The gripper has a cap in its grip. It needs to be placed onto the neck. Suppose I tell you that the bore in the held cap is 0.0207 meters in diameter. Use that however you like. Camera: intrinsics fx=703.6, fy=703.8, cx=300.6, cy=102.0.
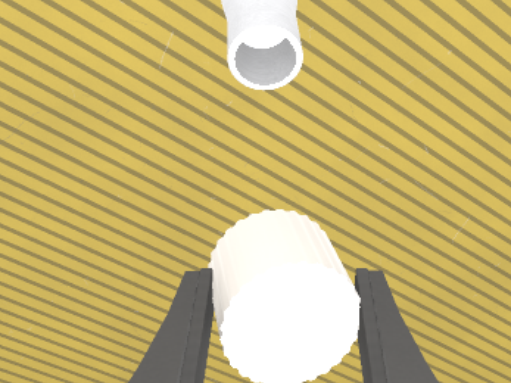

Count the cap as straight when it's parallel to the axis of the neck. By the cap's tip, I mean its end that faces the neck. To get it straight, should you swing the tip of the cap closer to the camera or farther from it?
closer

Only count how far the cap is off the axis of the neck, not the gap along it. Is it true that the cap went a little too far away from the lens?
Yes

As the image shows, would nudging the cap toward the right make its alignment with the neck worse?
No

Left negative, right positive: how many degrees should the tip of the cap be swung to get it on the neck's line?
9°

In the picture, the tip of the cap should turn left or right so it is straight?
right

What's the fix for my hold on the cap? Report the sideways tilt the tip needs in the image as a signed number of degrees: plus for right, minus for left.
9°
